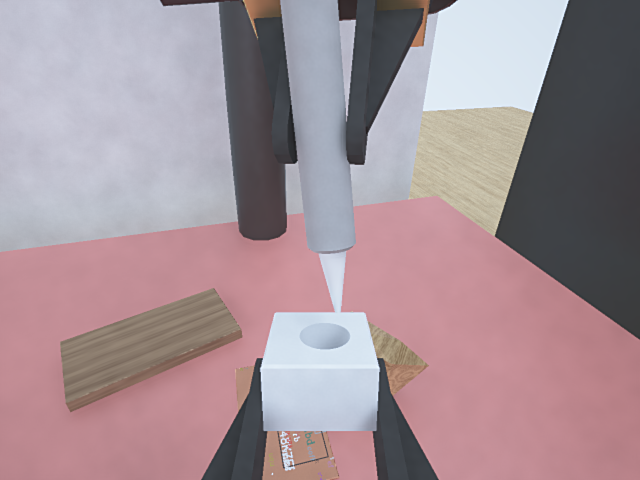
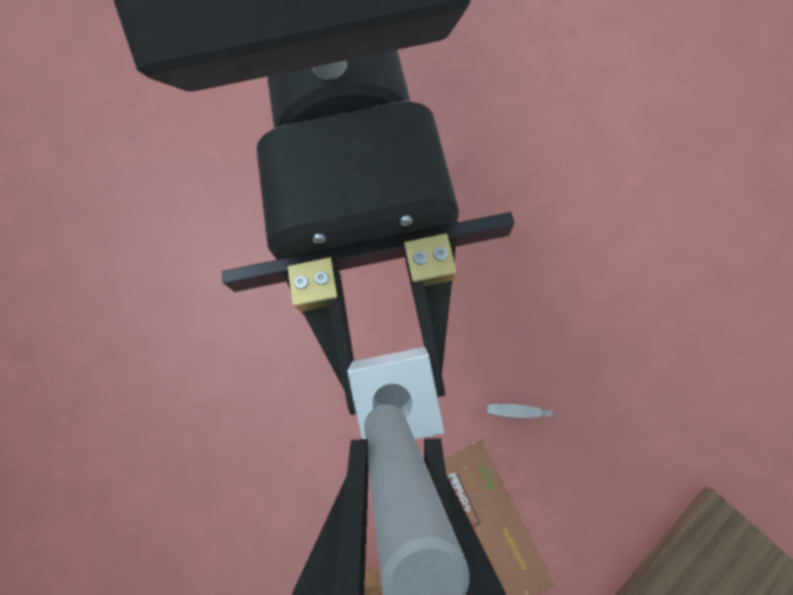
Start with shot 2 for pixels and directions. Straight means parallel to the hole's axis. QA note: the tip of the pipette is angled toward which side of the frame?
Left
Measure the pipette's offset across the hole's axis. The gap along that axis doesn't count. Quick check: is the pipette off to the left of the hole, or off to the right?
It's off to the left.
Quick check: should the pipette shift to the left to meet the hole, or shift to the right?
It should shift to the right.
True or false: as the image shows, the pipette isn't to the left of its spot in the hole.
False
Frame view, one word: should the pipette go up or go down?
down
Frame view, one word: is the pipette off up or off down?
up
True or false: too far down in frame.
False
